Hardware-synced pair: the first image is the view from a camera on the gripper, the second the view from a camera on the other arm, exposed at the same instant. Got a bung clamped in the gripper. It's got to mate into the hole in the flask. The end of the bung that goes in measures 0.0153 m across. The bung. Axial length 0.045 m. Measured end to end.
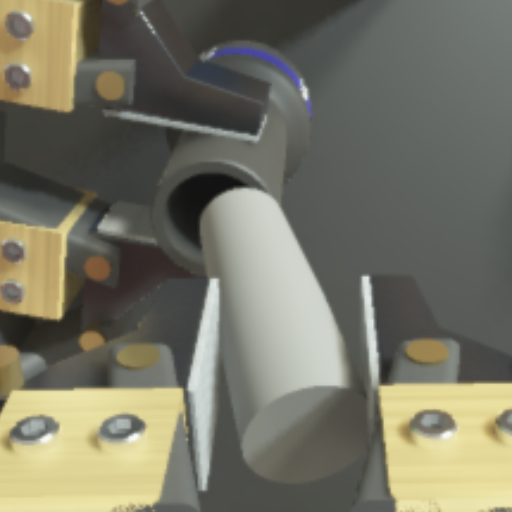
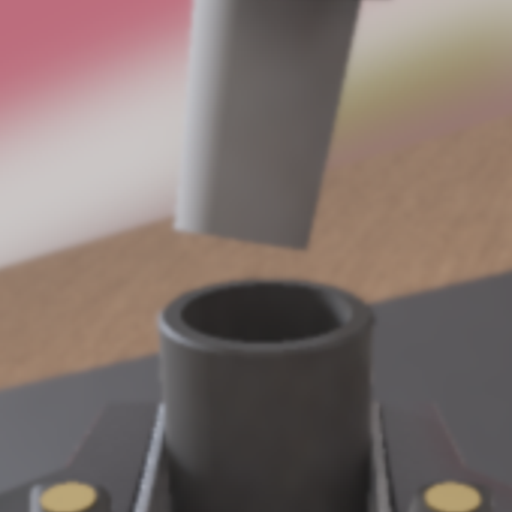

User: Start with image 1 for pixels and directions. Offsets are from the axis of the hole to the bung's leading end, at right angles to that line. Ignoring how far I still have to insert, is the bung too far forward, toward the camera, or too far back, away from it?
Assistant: It's too far forward.

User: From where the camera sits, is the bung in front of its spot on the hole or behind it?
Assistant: in front

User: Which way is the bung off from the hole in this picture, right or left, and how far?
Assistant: Right, 4 mm

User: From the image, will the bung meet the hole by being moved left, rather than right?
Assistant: Yes

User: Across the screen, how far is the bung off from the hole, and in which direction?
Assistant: 4 mm to the right

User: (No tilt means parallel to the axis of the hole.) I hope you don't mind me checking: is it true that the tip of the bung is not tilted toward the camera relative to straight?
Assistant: No

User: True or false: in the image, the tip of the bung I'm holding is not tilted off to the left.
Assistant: False

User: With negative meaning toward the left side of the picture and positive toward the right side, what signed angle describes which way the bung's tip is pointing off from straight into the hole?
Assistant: -17°

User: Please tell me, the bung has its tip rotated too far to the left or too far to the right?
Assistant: Too far to the left.
